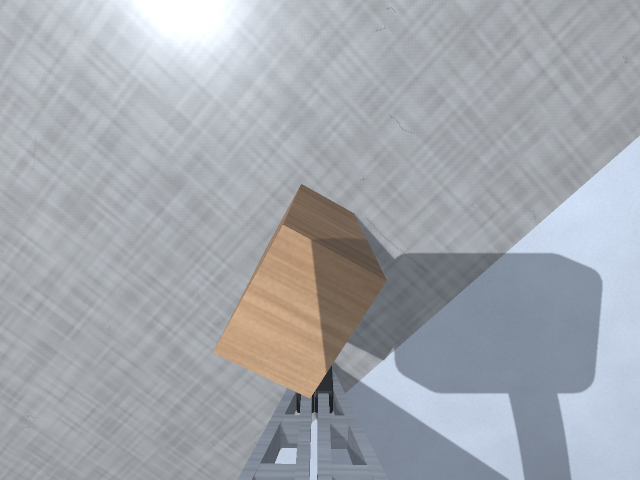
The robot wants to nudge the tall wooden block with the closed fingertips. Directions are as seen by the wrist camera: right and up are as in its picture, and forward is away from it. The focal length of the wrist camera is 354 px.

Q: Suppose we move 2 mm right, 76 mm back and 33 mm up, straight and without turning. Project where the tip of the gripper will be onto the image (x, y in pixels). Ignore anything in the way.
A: (318, 345)

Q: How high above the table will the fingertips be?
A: 69 mm

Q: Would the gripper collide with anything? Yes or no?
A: Yes
